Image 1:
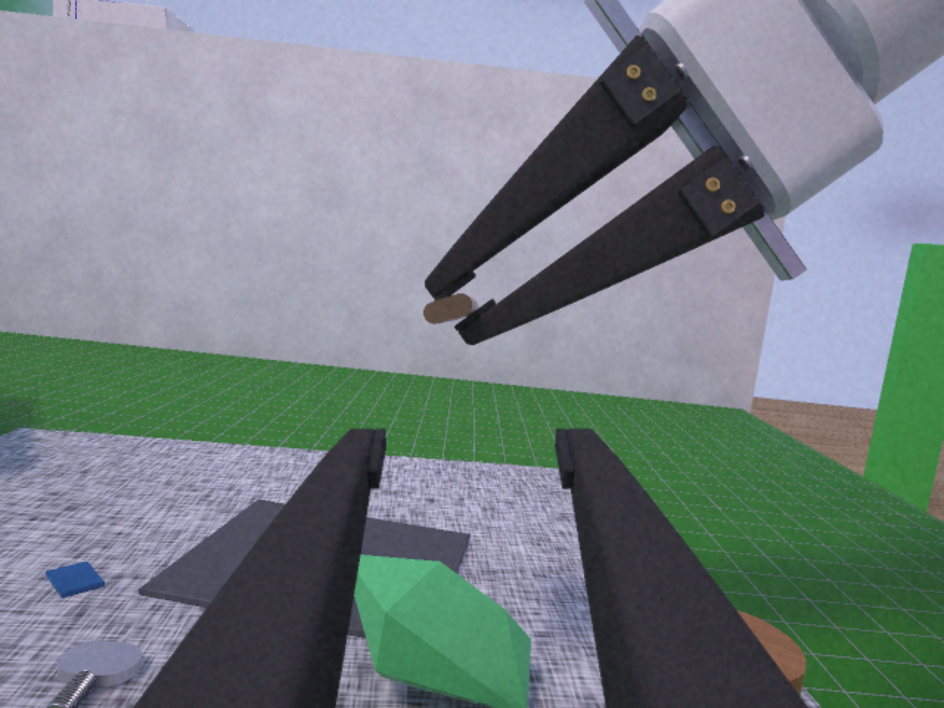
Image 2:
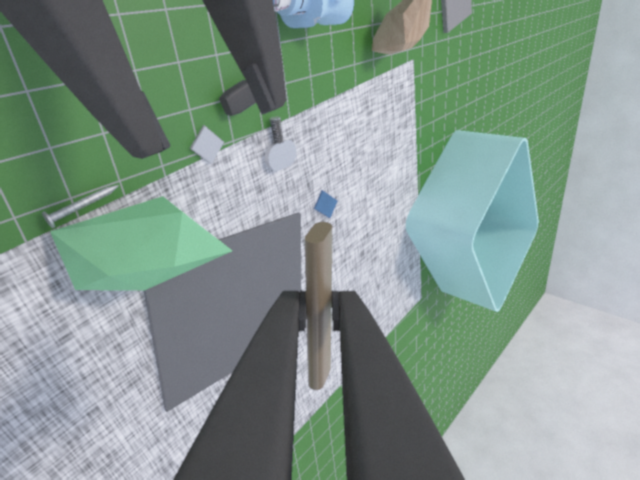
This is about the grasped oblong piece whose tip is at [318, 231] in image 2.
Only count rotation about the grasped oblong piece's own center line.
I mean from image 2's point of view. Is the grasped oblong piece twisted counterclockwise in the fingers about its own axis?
No
